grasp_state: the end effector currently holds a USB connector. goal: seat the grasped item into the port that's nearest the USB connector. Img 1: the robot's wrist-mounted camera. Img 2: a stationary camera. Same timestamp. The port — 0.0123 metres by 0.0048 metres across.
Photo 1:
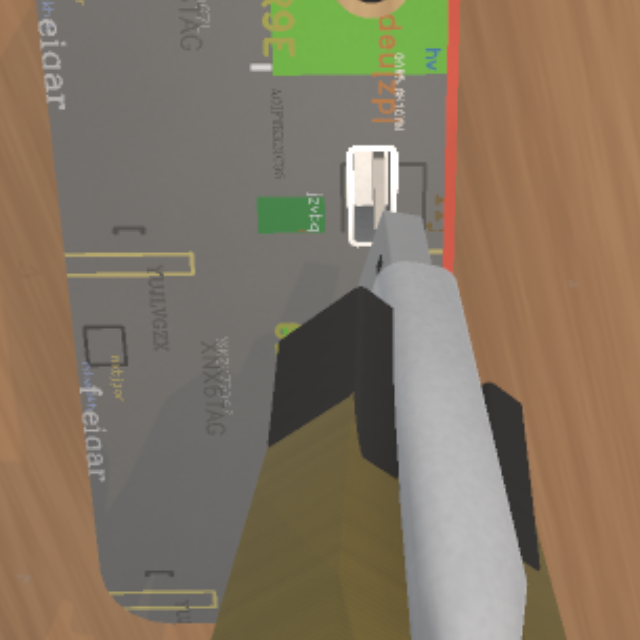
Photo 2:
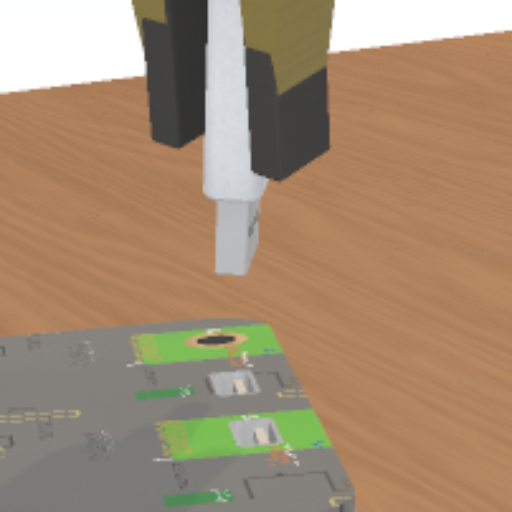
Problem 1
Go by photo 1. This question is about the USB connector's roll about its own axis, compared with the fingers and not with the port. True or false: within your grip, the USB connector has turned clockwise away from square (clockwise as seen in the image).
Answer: False
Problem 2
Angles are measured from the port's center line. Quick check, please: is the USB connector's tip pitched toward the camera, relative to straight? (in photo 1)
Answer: Yes
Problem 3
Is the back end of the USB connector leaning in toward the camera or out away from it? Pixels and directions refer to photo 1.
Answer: away
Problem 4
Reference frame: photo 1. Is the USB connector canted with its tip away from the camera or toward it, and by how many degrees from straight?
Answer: Tip toward the camera, 13°
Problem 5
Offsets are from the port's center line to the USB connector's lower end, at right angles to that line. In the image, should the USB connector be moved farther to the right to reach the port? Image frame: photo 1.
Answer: No
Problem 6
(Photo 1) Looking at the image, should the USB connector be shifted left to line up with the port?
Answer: Yes
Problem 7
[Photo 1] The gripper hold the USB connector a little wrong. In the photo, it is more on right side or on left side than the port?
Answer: Right side
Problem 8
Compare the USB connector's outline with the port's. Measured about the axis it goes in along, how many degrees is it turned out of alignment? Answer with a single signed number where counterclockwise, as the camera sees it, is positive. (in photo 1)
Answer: -15 degrees
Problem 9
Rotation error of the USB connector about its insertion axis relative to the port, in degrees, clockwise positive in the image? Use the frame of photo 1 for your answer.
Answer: +15
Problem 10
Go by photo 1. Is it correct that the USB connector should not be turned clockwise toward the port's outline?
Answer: Yes
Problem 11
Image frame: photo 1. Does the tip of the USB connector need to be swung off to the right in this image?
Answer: Yes.
